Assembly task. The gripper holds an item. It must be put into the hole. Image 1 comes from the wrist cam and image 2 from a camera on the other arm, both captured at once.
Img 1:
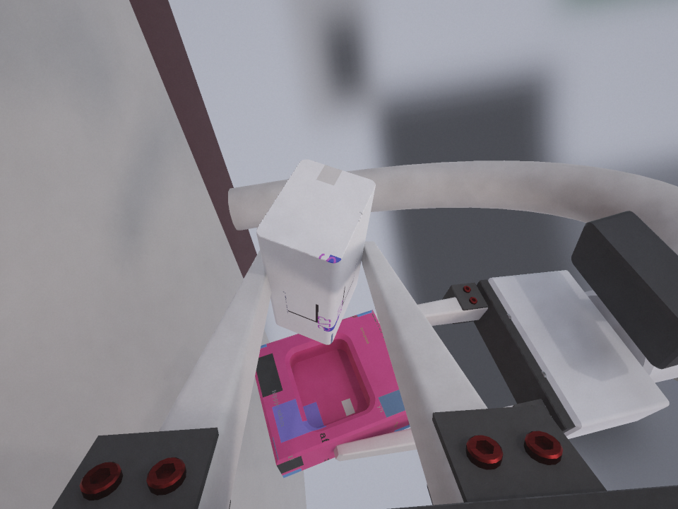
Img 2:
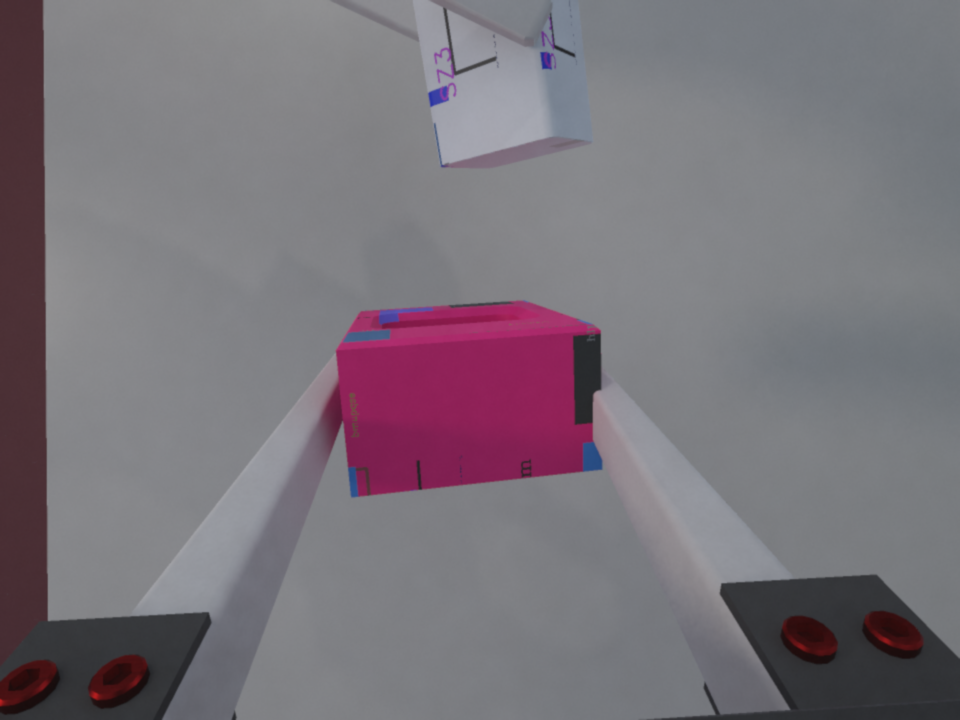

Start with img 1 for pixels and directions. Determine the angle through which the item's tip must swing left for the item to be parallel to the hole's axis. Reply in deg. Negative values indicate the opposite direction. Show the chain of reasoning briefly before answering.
Tip at (317, 301)
50 mm back along its center line: (318, 223)
If it were straight, that would be at (312, 210)
The difference has a component of 5.9 px right
At about 3.48 px/mm, that's 5.9 / 3.48 = 1.7 mm
Its rear end leans asin(1.7 / 50) = 2° that way, so its tip points left
Answer: -2
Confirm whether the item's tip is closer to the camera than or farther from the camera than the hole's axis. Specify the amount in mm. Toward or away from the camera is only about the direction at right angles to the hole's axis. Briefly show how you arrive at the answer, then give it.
Img 1: tip at (317, 301), hole at (328, 378)
Img 2: tip at (516, 155), hole at (452, 316)
Let g be the gap along the axis, d the offset away from img 1's camera, and s the offset to the right in img 1
s ≈ -3.1 mm
In img 1 it looks 29.0 mm out along the axis: 0.36 g + 0.93 d + 0.02 s = 29.0
In img 2 it looks 36.6 mm out along the axis: 0.99 g - 0.02 d - 0.11 s = 36.6
Solving: g = 37.0 mm, d = 16.9 mm
Answer: 16.9 mm farther
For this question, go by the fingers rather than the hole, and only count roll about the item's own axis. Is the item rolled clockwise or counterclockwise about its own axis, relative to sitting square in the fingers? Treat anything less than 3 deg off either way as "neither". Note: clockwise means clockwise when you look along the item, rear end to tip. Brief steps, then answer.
Across its tip, its midline runs from (290, 290) to (345, 311)
Square in the fingers, that would run from (287, 302) to (347, 300)
So it's rolled about 25° clockwise
Answer: clockwise
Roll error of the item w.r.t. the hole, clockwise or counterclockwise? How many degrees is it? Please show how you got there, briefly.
Across its tip, its midline runs from (290, 290) to (345, 311)
Matched to the hole, that would run from (288, 309) to (345, 292)
So it's rolled about 42° clockwise
Answer: 42 deg clockwise
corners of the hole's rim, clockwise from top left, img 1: (286, 353), (344, 334), (374, 405), (310, 430)
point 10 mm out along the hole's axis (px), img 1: (328, 369)
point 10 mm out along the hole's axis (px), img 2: (449, 274)
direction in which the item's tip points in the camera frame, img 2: [0.16, 0.97, 0.21]
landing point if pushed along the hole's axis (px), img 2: (522, 312)
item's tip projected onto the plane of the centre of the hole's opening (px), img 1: (320, 342)
